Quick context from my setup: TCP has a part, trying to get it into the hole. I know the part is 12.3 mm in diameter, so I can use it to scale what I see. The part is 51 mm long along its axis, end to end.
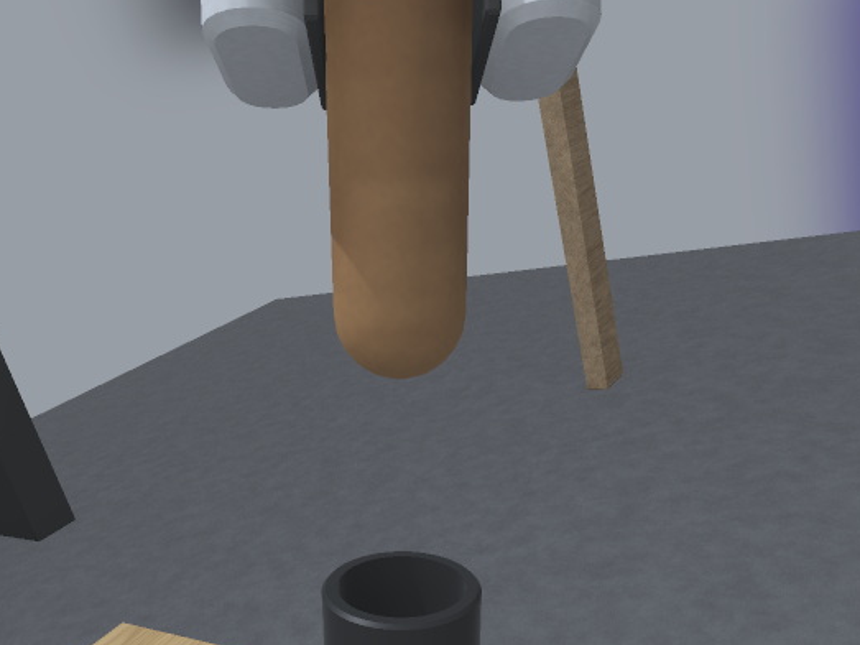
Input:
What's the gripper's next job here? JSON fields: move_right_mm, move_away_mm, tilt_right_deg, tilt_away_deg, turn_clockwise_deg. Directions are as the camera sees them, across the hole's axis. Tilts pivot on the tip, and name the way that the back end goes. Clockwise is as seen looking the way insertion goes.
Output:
{"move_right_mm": 0.0, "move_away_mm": -0.4, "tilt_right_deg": 0, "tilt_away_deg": 0, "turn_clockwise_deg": 0}
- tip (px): (400, 375)
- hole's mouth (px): (401, 584)
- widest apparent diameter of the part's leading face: 25 px
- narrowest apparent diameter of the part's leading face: 6 px
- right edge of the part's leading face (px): (412, 375)
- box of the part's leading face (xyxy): [387, 372, 412, 379]
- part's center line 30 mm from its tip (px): (398, 21)
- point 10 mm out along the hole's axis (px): (400, 496)
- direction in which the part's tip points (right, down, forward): [0.01, 0.93, 0.37]
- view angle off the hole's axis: 62 deg
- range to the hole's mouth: 9.2 cm
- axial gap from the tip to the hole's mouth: 22.2 mm
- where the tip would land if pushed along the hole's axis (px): (401, 582)
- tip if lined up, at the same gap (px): (400, 377)
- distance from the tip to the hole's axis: 0.4 mm
